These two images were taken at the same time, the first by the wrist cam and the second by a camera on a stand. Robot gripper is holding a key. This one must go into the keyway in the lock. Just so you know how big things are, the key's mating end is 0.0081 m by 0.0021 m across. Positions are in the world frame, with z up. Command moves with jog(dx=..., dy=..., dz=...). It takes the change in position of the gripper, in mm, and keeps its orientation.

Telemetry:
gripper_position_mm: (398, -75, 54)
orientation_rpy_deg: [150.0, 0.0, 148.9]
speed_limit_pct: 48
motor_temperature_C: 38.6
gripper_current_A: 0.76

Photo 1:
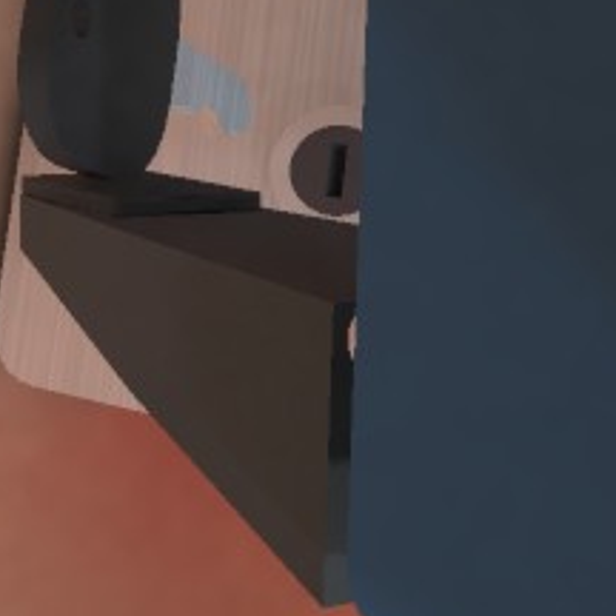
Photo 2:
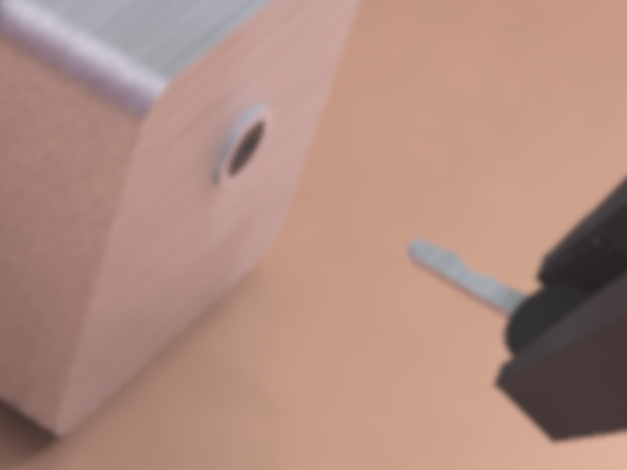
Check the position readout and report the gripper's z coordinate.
54 mm
